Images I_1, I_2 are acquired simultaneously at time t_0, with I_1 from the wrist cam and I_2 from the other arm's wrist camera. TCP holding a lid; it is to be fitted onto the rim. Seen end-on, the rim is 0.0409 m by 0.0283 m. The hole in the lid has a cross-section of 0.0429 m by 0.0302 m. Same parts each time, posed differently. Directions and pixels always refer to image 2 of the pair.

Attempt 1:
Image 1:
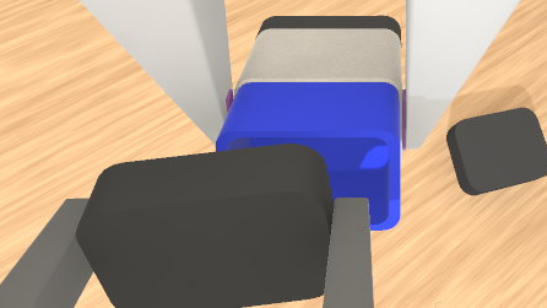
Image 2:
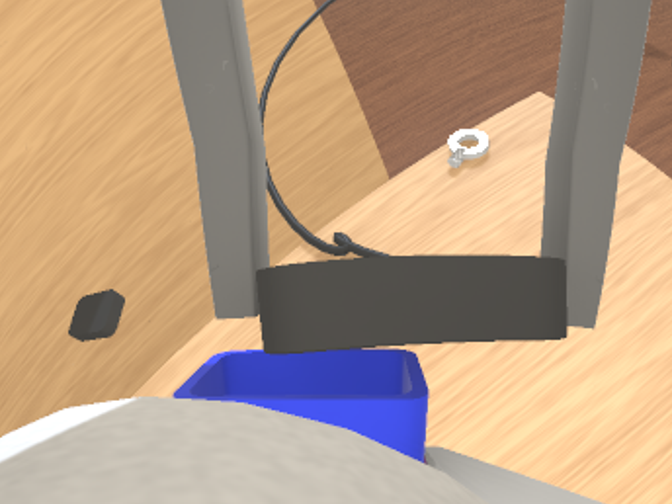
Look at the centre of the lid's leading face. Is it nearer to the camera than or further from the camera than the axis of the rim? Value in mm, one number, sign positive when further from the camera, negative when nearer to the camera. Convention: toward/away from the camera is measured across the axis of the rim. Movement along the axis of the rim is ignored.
1.2

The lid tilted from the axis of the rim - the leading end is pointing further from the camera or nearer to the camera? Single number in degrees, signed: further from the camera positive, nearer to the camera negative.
-9

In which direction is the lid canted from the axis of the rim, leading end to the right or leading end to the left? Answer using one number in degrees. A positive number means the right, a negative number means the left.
4

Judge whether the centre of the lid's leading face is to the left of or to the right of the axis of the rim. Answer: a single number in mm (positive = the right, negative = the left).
18.3
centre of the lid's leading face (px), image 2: (410, 334)
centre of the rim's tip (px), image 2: (304, 369)
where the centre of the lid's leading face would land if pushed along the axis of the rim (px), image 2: (408, 367)

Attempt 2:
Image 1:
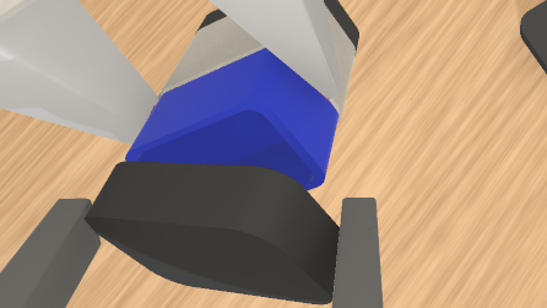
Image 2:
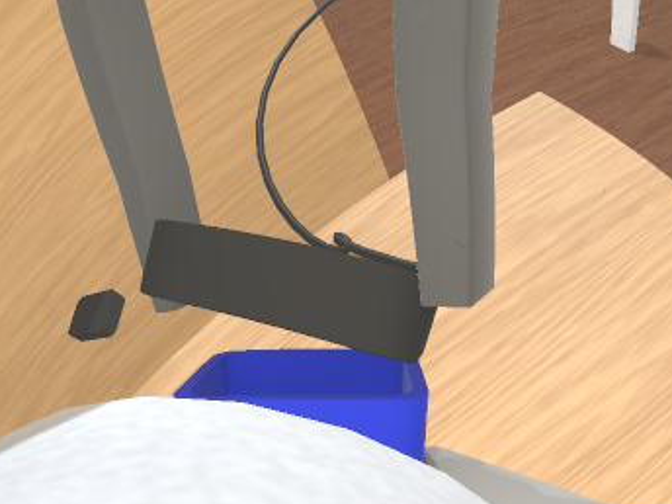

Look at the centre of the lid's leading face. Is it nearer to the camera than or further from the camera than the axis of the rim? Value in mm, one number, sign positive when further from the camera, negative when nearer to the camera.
3.8

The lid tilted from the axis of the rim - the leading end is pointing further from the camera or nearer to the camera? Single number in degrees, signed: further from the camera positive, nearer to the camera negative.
-7

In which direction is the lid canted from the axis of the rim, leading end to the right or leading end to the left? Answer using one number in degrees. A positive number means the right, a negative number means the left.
-17

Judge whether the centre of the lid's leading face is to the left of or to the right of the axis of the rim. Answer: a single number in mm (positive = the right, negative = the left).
-2.2
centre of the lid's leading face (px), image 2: (289, 319)
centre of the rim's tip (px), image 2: (304, 369)
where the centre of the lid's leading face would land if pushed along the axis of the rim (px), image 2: (291, 364)

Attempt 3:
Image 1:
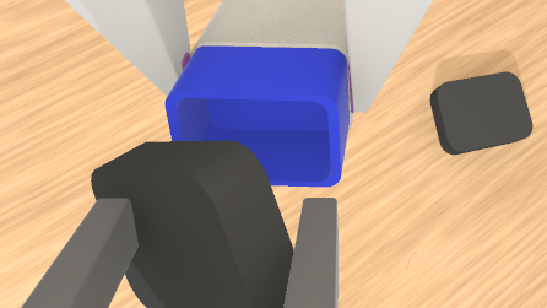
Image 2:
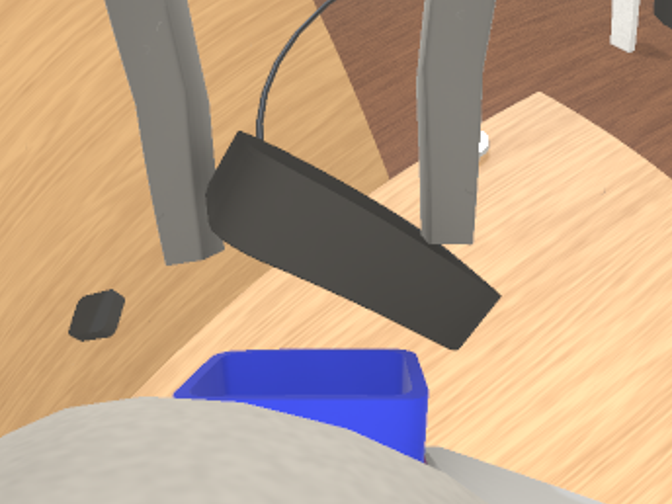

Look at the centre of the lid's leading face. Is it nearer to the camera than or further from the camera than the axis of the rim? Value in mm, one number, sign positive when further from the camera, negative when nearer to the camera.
4.0

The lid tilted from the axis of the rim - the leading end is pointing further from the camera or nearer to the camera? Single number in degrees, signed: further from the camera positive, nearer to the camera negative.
10

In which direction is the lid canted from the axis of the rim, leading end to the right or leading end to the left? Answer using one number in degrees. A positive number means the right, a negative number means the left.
-32

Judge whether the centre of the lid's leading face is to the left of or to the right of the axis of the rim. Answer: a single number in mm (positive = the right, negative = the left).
5.3
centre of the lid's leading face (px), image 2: (332, 262)
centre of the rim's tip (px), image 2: (304, 369)
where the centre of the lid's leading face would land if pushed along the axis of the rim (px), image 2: (334, 362)
